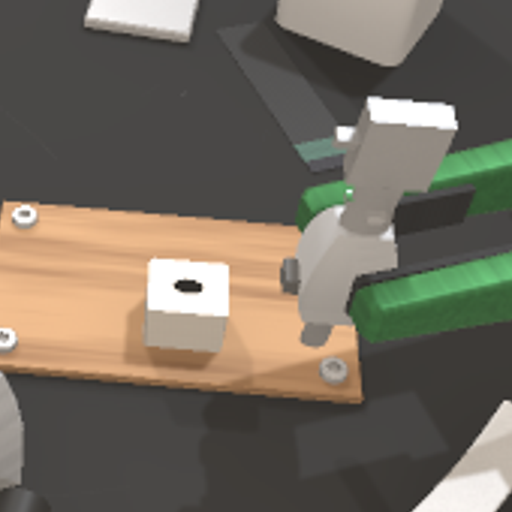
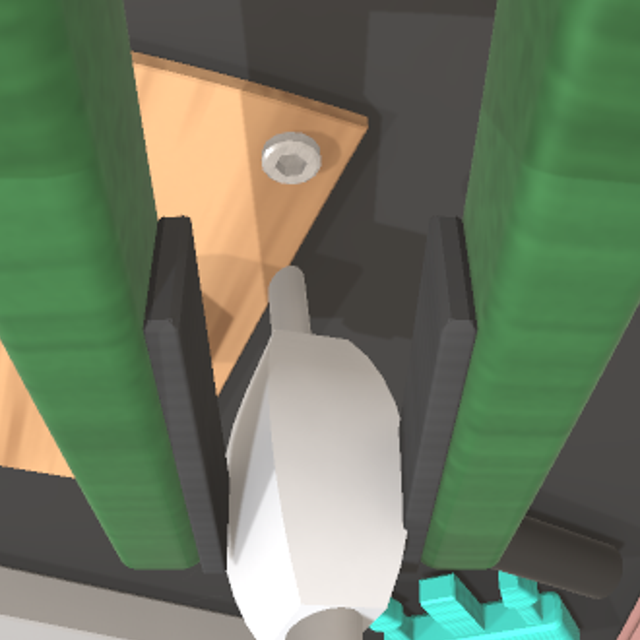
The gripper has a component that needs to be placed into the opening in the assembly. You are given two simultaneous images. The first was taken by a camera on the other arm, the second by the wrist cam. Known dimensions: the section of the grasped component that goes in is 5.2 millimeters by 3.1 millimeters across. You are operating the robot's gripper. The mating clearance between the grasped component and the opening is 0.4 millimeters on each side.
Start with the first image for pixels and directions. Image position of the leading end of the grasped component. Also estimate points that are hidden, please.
(312, 340)

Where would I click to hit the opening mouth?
(188, 286)

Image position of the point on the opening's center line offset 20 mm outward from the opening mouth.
(200, 213)

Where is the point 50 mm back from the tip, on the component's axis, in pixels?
(393, 156)

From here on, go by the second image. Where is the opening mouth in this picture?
(117, 393)

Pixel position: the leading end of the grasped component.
(285, 284)

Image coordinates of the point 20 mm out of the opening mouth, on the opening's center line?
(97, 558)

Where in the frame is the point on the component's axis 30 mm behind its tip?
(317, 577)

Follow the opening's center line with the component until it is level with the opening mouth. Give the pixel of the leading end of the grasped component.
(285, 281)

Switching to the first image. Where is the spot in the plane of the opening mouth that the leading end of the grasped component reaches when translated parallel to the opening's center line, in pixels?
(312, 341)

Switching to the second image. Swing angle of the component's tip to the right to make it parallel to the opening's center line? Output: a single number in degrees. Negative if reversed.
5

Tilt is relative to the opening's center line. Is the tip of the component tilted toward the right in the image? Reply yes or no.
no

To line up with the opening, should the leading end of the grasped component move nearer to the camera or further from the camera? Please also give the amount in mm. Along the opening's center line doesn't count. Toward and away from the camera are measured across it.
further, 20.6 mm

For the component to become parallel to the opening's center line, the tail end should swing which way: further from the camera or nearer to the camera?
further

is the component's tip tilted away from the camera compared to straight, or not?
yes

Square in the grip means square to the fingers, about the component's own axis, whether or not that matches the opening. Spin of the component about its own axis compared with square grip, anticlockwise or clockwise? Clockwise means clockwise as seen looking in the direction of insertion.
clockwise

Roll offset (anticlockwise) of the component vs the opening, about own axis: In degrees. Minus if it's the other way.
3

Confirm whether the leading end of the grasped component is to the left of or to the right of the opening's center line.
right

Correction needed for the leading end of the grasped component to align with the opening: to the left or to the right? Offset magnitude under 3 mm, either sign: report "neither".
left

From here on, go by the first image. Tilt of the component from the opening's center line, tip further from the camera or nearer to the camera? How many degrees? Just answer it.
further, 4°
